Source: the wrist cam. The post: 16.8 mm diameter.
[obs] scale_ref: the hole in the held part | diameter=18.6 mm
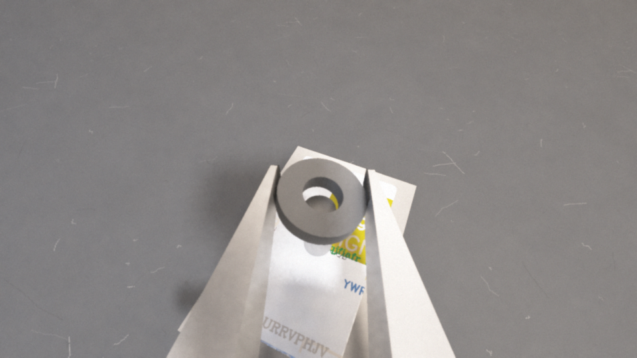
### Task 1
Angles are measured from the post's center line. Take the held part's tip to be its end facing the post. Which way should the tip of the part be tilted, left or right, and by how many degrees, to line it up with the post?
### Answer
Right, 11.6 degrees

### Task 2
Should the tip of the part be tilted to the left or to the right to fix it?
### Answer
The tip should be tilted to the right.

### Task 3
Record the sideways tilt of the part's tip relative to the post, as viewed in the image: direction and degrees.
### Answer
Left, 11.6°
